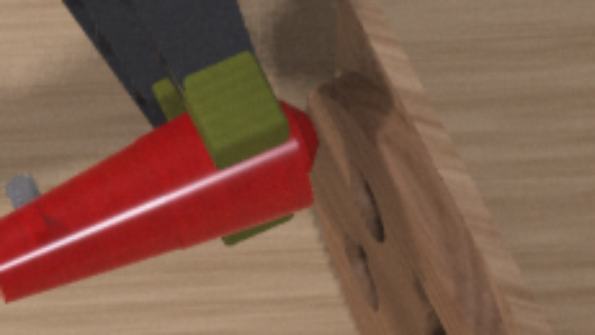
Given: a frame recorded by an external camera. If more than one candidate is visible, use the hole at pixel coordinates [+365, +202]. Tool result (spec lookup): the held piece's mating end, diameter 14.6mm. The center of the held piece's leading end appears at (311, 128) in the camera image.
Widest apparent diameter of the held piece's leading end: 36 px
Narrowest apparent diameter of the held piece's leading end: 6 px
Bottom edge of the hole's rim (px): (381, 243)
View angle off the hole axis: 77.6 deg
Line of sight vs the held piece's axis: 80.3 deg
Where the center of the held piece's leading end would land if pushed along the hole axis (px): (347, 114)
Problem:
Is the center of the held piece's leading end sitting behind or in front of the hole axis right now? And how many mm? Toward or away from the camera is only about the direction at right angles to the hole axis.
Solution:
Can't tell exactly from this view: probably between 17.0 mm in front and 7.0 mm in front. I'd look again from closer, or from another side.
